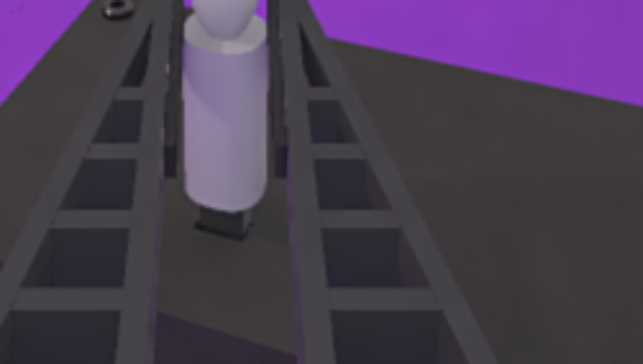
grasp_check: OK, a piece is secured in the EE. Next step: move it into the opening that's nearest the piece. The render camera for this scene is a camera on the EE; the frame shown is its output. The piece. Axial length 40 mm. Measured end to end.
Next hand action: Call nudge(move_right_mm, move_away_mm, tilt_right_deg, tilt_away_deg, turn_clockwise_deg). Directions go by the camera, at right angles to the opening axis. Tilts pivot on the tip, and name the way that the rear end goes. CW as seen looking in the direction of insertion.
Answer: nudge(-0.3, -0.1, 0, 0, 0)

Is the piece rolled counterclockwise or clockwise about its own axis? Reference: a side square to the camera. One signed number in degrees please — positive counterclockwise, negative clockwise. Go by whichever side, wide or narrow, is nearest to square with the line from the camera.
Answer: -21

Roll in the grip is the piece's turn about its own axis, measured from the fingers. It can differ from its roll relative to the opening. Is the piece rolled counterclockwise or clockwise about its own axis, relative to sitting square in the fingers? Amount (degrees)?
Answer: clockwise, 21°
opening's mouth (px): (223, 224)
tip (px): (225, 223)
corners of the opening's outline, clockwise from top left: (204, 207), (252, 221), (242, 241), (193, 227)
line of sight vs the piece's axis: 47°

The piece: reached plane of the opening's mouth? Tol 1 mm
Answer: yes
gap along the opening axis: 0.0 cm
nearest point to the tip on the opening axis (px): (223, 223)
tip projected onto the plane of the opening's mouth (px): (225, 224)
